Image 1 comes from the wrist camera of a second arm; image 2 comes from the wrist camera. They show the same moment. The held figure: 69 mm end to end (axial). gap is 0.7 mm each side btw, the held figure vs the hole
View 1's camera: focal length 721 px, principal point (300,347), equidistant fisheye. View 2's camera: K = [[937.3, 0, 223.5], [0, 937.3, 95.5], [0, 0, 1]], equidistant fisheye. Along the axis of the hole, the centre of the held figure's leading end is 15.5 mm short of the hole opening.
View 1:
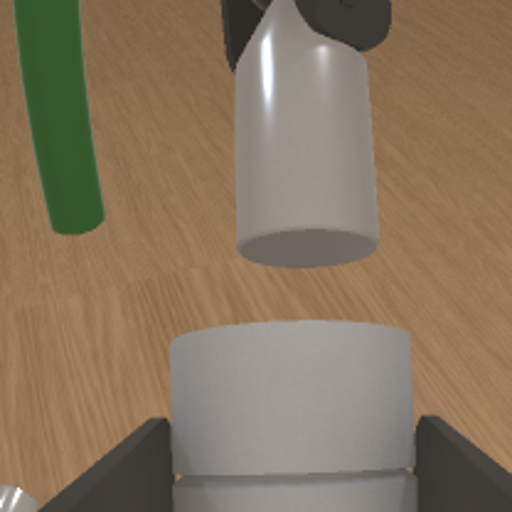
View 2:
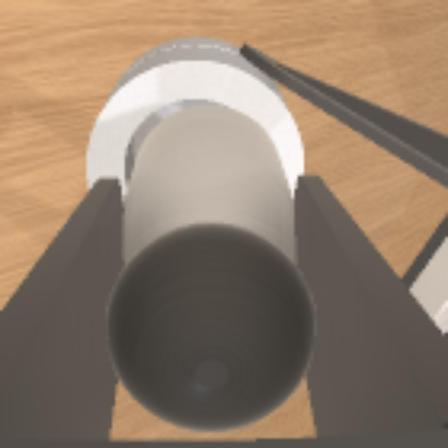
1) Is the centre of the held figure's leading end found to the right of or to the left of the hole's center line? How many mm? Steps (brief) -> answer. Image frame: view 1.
Leading end at (308,250), hole at (290,343)
Gap along the axis ≈ 15.5 mm
Pushed straight in, it lands at (311,341)
Its miss has a component of 21.2 px right
Scale that way ≈ 6.11 px/mm
Offset = 21.2 / 6.11 = 3.5 mm
So: 3.5 mm right

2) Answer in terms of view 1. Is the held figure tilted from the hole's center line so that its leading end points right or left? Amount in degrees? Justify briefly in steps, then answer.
Leading end at (308,250)
30 mm back along its center line: (302,92)
If it were straight, that would be at (302,92)
The difference has a component of 0.1 px right
At about 5.55 px/mm, that's 0.1 / 5.55 = 0.0 mm
Its rear end leans asin(0.0 / 30) = 0° that way
So: 0 degrees
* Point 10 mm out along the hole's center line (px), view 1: (288,283)
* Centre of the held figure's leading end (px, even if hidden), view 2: (208,177)
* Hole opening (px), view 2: (195,168)
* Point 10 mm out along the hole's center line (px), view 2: (194,184)
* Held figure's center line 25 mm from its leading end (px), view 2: (208,225)
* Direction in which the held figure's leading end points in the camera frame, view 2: [-0.02, -0.18, 0.98]
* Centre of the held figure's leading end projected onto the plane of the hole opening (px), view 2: (207,154)
